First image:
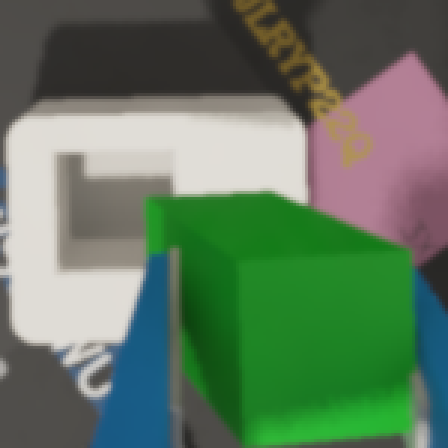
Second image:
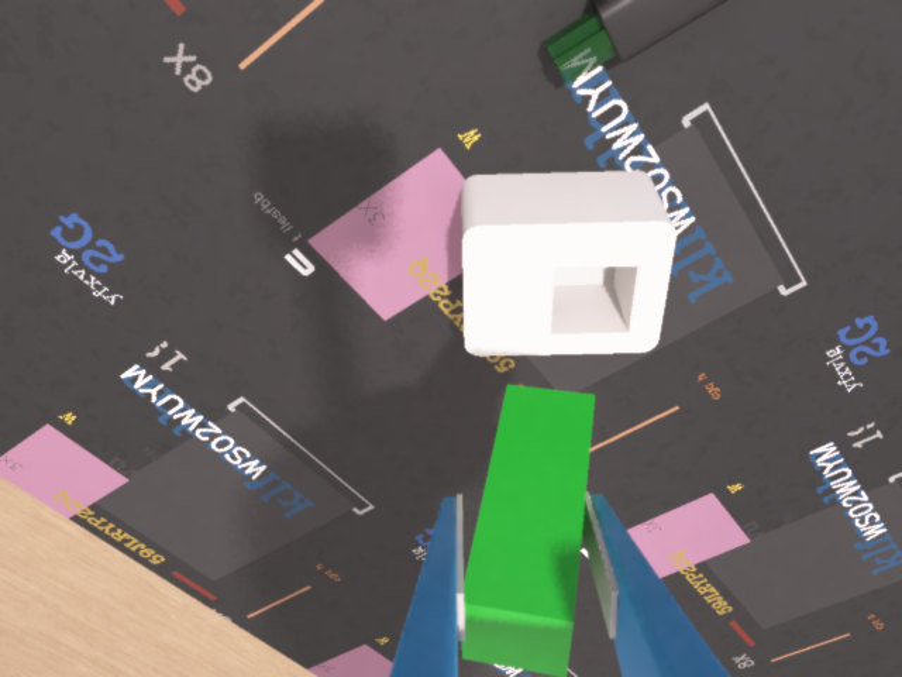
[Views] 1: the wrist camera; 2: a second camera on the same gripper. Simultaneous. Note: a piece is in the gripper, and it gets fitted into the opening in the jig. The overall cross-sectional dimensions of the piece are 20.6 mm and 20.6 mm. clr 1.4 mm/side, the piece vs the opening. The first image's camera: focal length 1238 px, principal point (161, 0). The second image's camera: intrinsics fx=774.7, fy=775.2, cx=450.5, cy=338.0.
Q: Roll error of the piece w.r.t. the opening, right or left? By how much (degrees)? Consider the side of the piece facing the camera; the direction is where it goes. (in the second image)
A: 0 degrees

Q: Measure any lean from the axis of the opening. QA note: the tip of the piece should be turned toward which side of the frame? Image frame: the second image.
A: Left

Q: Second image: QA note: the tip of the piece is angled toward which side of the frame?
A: Right

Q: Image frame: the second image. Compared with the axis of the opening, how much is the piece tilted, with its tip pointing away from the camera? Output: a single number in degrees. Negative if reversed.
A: -1

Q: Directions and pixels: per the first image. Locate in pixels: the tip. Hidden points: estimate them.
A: (210, 258)

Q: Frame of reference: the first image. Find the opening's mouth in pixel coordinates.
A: (115, 210)

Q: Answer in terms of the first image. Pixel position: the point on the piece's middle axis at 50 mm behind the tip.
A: (307, 330)

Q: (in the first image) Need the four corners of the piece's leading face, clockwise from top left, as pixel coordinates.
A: (144, 196), (271, 189), (275, 318), (148, 328)

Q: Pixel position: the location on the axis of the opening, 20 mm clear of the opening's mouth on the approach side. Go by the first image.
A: (109, 233)

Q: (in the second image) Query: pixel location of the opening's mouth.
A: (593, 302)

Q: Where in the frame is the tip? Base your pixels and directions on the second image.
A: (548, 419)

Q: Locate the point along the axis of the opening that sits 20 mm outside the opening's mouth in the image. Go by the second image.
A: (604, 344)

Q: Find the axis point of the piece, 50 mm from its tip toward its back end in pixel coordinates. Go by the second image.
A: (520, 602)

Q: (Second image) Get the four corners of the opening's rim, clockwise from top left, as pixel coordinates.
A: (554, 269), (638, 267), (629, 334), (550, 335)

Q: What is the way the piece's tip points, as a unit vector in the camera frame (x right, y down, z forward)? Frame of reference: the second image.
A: [0.20, -0.64, 0.74]

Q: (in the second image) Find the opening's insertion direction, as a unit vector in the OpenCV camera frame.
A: [0.00, -0.60, 0.80]

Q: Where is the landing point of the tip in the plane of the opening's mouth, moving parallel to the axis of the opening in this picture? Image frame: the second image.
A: (532, 308)

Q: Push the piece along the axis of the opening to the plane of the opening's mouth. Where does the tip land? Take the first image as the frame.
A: (204, 200)
